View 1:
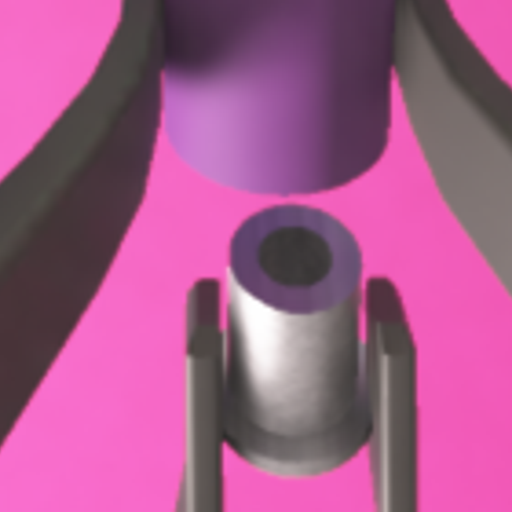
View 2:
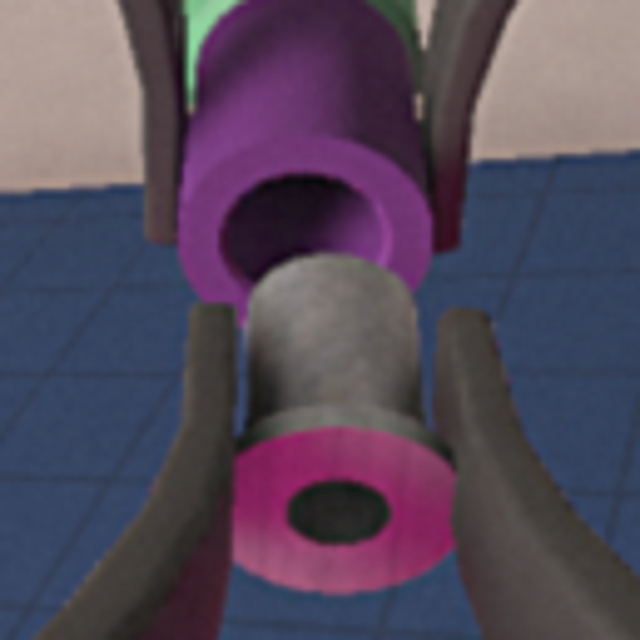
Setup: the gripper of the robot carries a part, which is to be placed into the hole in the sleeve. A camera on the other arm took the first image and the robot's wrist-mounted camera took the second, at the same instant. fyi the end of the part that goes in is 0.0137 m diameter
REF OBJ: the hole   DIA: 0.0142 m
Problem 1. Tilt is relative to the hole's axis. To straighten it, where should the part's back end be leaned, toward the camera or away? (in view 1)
It should be leaned toward the camera.

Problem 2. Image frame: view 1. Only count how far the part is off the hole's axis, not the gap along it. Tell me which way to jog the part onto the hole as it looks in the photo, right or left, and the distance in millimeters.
Left, 2.1 millimeters

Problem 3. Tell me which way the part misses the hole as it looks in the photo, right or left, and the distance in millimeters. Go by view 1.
Right, 2.1 millimeters

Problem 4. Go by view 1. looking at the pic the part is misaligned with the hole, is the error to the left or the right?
to the right

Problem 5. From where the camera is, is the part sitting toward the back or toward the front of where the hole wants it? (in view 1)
front

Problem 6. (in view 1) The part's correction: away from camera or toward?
Away from the camera.

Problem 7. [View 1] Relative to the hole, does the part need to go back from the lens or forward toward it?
Back from the lens, 2.8 mm.
